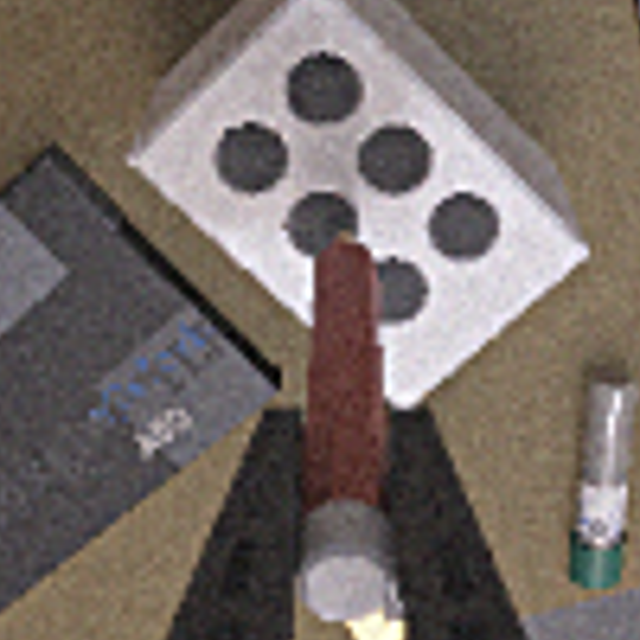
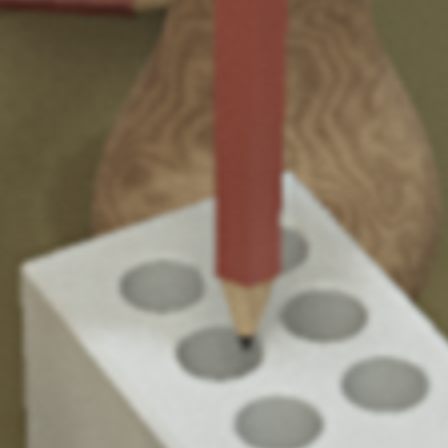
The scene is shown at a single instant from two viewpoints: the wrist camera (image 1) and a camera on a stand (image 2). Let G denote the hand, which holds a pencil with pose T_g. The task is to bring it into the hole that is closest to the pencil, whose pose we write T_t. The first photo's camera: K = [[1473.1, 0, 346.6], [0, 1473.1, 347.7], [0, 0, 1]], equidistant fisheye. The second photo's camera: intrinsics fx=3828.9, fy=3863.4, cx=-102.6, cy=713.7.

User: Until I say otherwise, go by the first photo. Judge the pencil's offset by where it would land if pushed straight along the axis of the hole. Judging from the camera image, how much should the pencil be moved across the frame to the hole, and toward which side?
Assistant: 4 mm toward the left
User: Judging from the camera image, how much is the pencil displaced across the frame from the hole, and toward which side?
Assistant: 4 mm toward the right
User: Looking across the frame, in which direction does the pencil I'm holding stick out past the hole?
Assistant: To the right.
